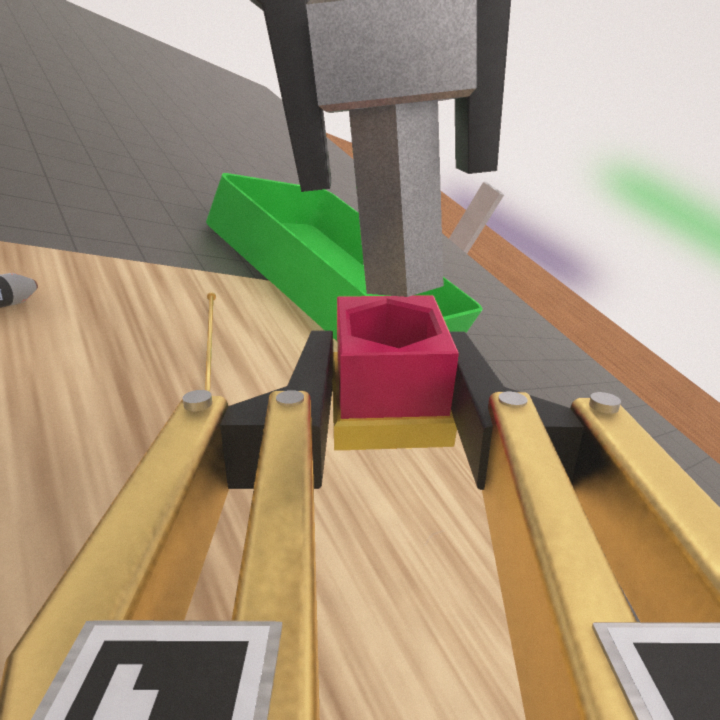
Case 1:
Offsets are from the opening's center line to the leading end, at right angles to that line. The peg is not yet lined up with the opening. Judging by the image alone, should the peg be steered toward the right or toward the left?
Toward the left

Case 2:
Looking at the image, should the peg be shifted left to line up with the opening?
Yes

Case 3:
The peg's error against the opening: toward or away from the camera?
Away

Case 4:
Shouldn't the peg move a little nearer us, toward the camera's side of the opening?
Yes

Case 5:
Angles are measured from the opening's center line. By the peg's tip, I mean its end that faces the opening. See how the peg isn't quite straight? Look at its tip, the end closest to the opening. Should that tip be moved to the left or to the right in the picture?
Left

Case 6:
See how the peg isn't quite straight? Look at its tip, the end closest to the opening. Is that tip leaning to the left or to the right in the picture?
Right

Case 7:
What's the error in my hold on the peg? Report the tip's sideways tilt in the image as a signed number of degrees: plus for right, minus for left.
7.2°

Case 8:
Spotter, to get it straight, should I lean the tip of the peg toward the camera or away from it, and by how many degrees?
Away from the camera, 6.1°
